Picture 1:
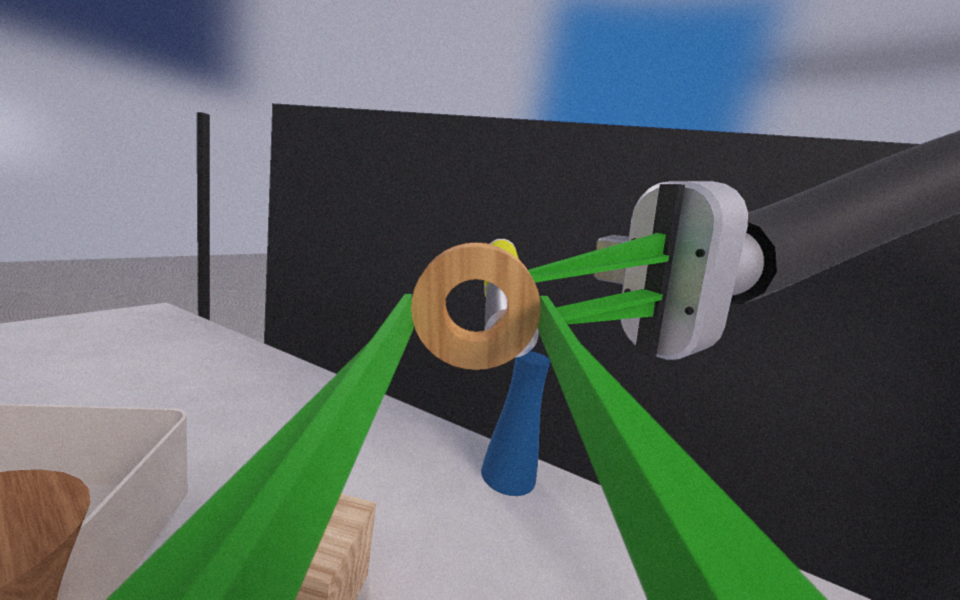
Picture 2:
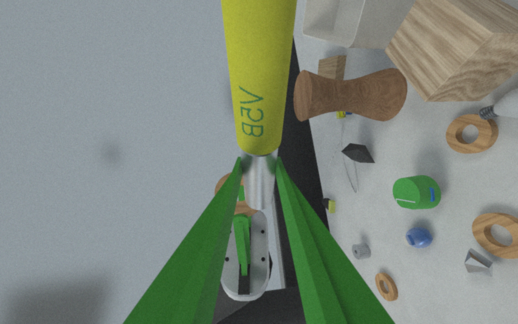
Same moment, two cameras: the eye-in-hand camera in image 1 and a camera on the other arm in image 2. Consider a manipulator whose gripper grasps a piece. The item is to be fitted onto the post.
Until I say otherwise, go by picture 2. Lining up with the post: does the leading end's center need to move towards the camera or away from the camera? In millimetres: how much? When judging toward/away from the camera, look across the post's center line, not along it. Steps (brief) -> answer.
Picture 2: leading end at (240, 189), post at (258, 198)
Picture 1: leading end at (476, 303), post at (511, 335)
Let g be the gap along the axis, d the offset away from picture 2's camera, and s the offset to the right in picture 2
s ≈ -14.1 mm
In picture 2 it looks -7.0 mm out along the axis: 0.5 g - 0.86 d - 0.08 s = -7.0
In picture 1 it looks -10.5 mm across the axis (right is positive): -0.97 d - 0.24 s = -10.5
Solving: g = 8.4 mm, d = 14.3 mm
=> towards, 14.3 mm
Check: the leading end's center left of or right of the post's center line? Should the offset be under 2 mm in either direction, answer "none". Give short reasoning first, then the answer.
Leading end at (240, 189), post at (258, 198)
Gap along the axis ≈ 8.7 mm
Pushed straight on, it lands at (239, 183)
Its miss has a component of 18.7 px left
Scale that way ≈ 1.32 px/mm
Offset = 18.7 / 1.32 = 14.2 mm
=> left
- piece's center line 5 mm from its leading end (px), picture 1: (476, 307)
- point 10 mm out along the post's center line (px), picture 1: (513, 346)
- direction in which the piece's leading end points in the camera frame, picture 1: [0.00, -0.29, 0.96]
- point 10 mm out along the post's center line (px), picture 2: (258, 205)
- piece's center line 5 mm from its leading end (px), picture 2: (240, 193)
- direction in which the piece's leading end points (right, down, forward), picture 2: [0.02, -0.66, -0.75]
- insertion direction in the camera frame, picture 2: [0.00, -0.64, -0.77]
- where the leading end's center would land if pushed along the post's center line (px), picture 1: (477, 295)
